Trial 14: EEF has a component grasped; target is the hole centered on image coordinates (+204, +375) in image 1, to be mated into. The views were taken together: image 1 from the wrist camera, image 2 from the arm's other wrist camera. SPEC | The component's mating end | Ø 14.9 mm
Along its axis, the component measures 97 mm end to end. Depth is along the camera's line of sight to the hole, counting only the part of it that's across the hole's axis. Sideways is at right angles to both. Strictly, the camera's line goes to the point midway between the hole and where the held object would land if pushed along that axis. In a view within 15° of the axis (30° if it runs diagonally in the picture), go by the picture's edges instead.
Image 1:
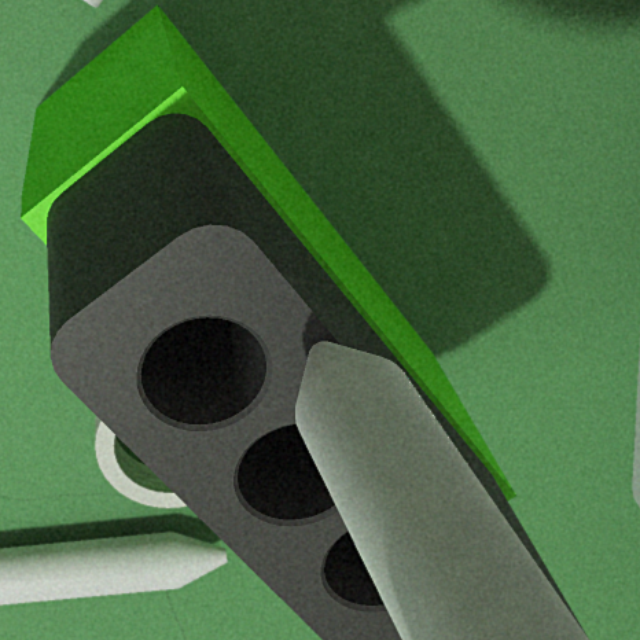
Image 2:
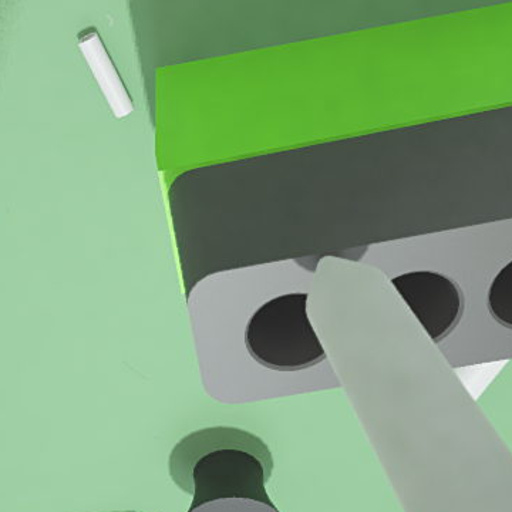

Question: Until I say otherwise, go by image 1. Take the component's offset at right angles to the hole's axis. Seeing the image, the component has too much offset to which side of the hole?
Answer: The right

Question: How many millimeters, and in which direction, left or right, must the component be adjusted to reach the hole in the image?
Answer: 16.1 mm, left

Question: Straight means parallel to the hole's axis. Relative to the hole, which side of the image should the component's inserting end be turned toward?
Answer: Right
